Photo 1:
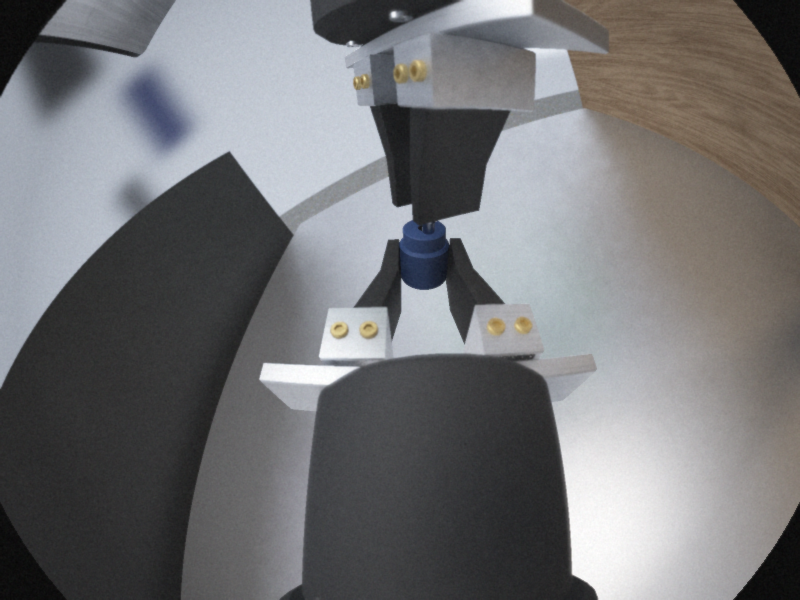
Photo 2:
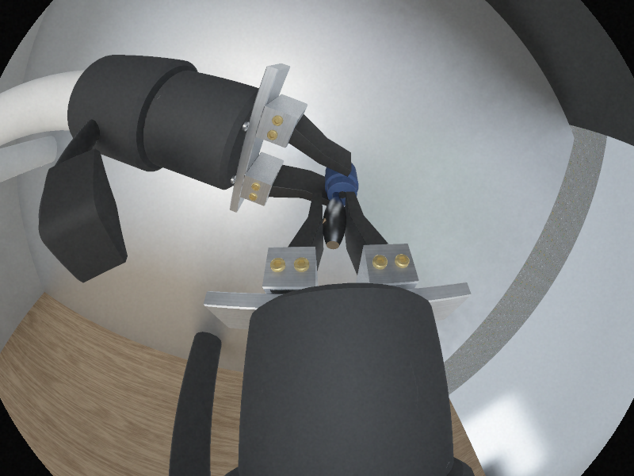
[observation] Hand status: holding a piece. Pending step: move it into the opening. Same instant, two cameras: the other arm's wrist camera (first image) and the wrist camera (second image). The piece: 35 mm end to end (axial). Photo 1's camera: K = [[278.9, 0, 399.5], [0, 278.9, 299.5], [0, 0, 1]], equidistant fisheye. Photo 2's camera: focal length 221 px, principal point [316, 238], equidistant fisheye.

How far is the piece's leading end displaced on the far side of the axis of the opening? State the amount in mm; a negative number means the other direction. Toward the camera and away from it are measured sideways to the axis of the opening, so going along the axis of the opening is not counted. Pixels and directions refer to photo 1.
-2.9
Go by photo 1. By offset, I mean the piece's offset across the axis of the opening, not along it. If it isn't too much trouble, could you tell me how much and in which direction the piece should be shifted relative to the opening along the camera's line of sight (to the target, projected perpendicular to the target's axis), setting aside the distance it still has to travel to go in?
2.9 mm away from the camera
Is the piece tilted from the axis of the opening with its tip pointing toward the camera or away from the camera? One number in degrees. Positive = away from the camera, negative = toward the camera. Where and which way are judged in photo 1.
3
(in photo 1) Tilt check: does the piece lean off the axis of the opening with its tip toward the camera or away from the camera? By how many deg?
Away, 3°
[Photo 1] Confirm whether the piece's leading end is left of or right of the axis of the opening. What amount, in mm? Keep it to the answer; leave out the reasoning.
Right, 1.4 mm
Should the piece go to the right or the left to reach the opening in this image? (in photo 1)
The left
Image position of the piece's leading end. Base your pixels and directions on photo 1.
[428, 231]
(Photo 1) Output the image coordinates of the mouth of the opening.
[424, 227]
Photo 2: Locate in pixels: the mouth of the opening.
[342, 194]
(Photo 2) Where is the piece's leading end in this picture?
[336, 194]
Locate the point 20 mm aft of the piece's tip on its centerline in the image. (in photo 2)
[334, 220]
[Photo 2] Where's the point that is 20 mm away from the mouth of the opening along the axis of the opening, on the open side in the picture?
[343, 220]
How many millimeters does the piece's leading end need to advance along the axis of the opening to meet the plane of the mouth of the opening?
0.3 mm
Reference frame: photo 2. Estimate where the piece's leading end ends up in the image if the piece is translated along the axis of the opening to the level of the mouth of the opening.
[336, 194]
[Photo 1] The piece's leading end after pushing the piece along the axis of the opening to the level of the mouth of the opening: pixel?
[428, 231]
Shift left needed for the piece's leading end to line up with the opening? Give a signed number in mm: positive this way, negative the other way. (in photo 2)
-3.2
